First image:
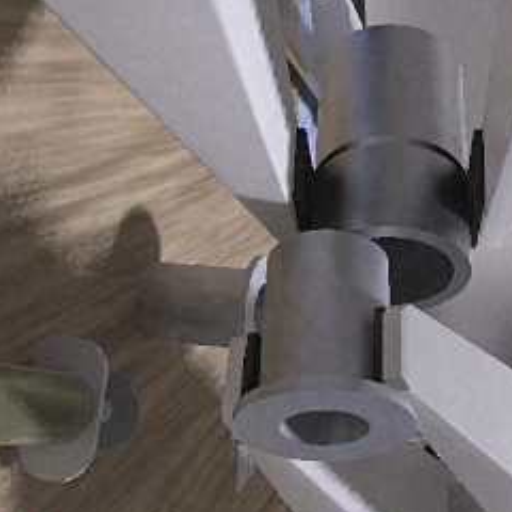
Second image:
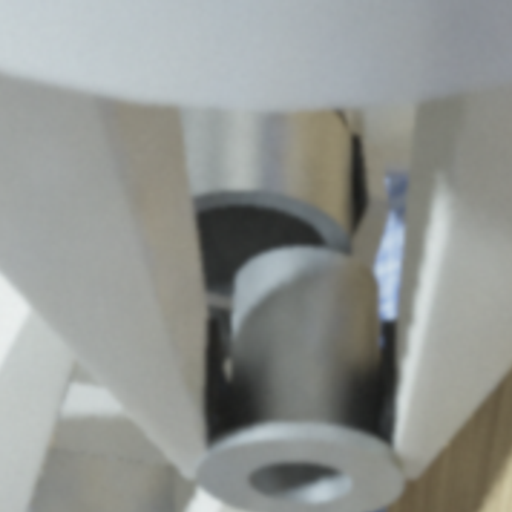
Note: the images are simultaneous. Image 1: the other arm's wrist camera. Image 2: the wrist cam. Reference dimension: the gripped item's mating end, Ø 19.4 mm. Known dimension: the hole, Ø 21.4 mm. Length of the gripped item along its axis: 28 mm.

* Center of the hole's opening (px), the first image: (389, 273)
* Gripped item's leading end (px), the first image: (327, 264)
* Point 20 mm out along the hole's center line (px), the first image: (388, 384)
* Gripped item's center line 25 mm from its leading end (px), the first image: (325, 408)
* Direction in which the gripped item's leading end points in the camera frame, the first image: [-0.04, -0.83, 0.55]
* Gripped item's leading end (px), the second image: (308, 289)
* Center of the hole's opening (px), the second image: (247, 254)
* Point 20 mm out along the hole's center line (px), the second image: (243, 394)
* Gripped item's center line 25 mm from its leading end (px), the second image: (300, 460)
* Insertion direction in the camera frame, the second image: [-0.01, -0.93, 0.36]
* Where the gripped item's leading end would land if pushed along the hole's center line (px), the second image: (308, 285)
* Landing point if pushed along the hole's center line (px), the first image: (328, 260)

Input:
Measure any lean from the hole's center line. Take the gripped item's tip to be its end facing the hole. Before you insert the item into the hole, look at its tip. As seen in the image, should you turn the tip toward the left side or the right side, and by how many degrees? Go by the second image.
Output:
The left side, 2 degrees

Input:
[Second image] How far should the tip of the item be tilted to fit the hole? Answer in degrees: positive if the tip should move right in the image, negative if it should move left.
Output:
-2°

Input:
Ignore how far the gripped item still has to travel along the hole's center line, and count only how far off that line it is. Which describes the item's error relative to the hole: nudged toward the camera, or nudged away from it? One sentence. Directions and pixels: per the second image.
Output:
It's nudged away from the camera.

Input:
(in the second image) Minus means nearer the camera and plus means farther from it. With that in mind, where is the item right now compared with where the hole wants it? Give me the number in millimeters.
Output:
+6.8 mm

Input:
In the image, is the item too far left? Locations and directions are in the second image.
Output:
No

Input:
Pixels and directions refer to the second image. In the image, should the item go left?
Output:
Yes

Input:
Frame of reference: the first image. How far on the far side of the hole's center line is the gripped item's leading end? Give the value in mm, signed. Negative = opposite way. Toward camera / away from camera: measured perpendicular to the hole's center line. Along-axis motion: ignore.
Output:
-3.1

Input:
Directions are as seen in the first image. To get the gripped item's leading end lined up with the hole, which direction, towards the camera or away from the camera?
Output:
Away
